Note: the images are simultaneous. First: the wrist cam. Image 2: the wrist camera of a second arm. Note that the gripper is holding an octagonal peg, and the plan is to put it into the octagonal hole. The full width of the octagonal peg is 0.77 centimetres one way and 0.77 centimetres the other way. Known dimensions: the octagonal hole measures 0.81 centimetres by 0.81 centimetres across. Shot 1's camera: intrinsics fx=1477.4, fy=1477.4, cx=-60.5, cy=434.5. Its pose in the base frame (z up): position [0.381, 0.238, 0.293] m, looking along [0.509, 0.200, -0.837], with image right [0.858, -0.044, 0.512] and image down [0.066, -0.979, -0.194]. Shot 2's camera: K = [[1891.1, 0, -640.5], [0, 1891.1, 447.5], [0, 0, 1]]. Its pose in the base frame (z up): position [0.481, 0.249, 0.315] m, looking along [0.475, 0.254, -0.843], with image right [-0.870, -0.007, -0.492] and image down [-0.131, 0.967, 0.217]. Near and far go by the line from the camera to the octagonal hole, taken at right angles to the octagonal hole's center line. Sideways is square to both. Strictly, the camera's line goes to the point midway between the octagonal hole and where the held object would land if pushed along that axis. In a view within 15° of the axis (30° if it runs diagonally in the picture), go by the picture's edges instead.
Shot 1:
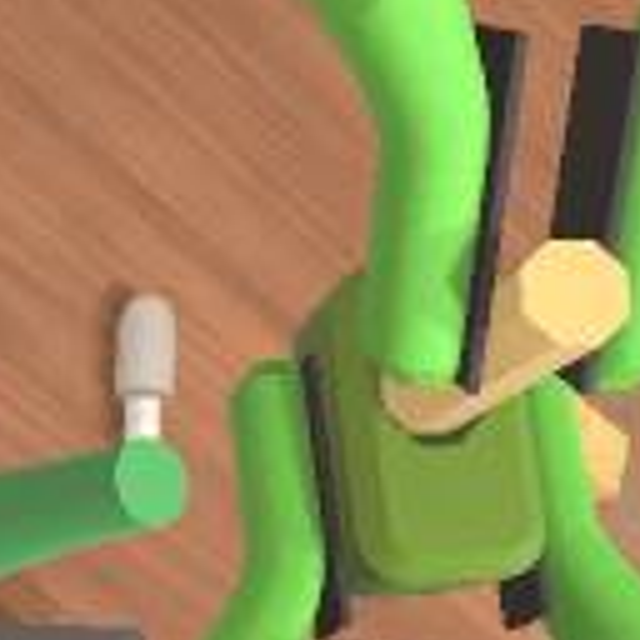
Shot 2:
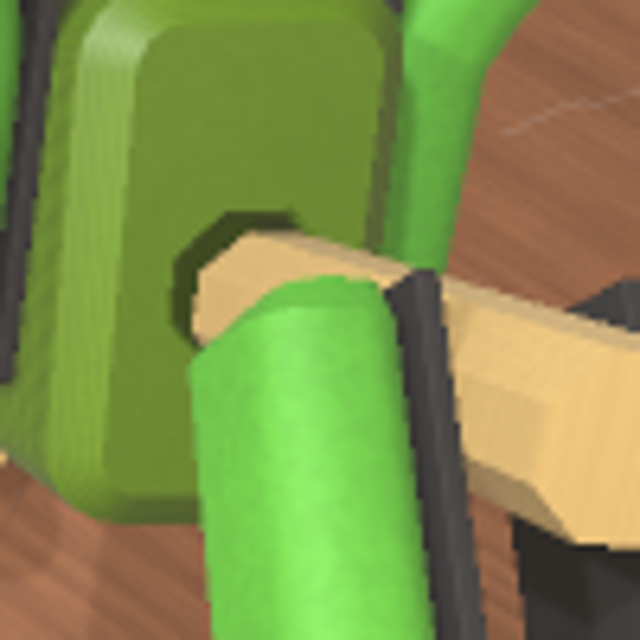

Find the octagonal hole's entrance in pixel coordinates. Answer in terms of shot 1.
(434,399)
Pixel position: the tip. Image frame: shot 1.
(424,391)
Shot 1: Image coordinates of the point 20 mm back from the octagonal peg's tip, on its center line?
(512,333)
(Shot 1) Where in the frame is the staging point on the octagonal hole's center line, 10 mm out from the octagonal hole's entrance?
(475,373)
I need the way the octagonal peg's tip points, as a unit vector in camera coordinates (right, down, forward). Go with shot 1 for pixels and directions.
[-0.02, 0.20, 0.98]
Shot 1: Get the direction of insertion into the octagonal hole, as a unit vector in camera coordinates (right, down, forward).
[-0.02, 0.20, 0.98]
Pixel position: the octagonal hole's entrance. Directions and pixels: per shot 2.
(251,290)
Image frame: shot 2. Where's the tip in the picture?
(266,304)
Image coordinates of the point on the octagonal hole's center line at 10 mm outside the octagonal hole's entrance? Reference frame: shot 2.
(344,325)
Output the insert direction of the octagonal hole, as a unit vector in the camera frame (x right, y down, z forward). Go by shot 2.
[0.00, -0.25, 0.97]
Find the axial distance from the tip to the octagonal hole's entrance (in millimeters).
0.1
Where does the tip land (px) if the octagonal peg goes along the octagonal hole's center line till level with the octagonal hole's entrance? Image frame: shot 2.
(265,304)
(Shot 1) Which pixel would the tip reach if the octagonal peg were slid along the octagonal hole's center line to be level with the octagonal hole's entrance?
(424,392)
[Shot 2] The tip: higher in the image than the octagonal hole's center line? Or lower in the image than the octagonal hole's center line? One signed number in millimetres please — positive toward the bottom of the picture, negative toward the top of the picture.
0.4
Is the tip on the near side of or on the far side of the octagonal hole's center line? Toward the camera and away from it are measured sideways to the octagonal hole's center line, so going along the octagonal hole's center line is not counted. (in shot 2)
Far side
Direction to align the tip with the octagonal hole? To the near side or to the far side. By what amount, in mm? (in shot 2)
1.0 mm to the near side
